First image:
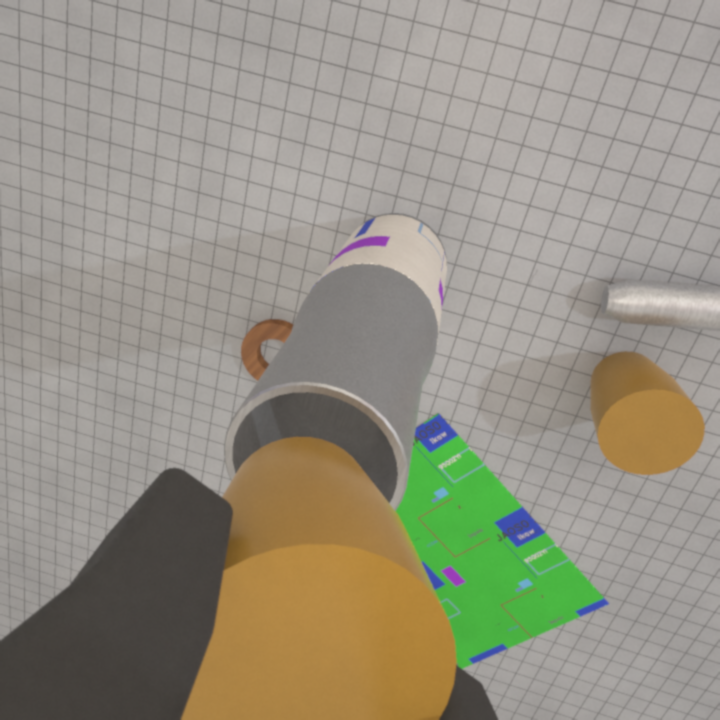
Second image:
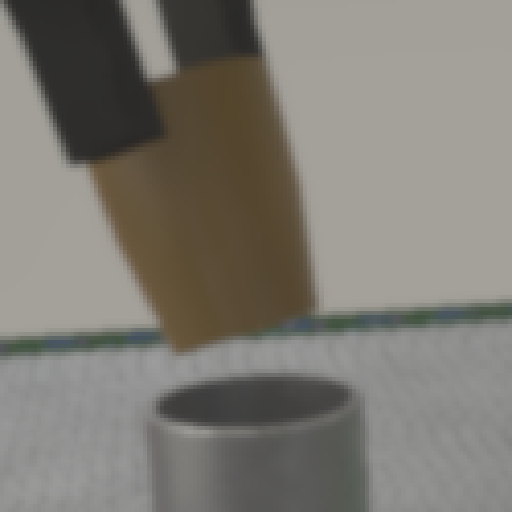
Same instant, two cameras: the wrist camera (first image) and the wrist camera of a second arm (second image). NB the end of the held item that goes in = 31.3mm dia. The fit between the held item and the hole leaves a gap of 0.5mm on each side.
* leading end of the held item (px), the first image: (299, 502)
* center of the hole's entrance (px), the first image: (313, 467)
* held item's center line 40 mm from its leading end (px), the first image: (310, 673)
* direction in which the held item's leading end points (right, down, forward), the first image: [-0.11, -0.25, 0.96]
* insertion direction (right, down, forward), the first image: [0.18, -0.41, 0.89]
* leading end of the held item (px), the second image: (248, 334)
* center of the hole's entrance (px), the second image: (254, 400)
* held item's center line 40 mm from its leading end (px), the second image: (170, 95)
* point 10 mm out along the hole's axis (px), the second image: (250, 340)
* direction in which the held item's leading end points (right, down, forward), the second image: [0.30, 0.95, 0.06]
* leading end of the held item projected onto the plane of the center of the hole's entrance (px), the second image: (252, 400)
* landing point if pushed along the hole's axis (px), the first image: (314, 466)
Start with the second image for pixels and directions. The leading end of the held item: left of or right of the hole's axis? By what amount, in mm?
0 mm
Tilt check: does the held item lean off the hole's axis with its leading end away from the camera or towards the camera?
towards
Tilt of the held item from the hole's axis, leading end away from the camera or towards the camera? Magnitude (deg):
towards, 13.2°
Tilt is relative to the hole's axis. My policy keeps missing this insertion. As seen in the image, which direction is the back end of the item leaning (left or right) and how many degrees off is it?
Left, 14.0 degrees
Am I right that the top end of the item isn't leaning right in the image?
Yes
